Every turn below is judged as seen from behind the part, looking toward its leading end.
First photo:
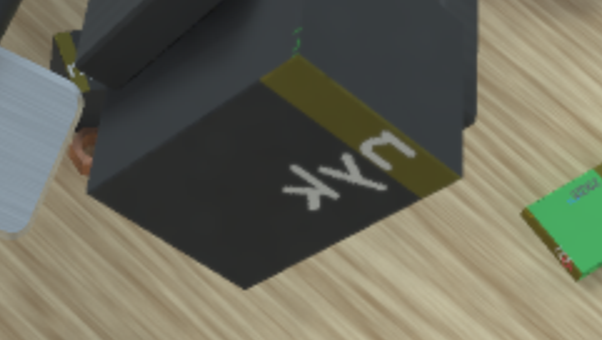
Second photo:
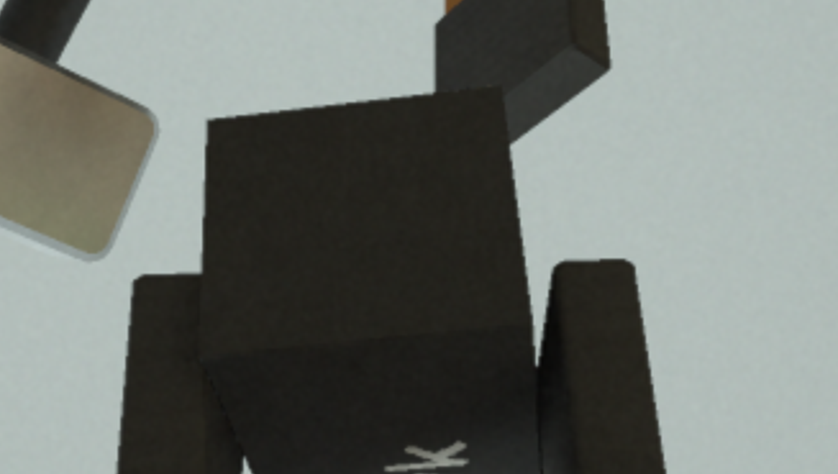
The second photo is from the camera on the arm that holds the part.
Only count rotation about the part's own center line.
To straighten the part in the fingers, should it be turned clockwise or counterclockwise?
Clockwise
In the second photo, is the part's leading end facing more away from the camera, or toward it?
Away
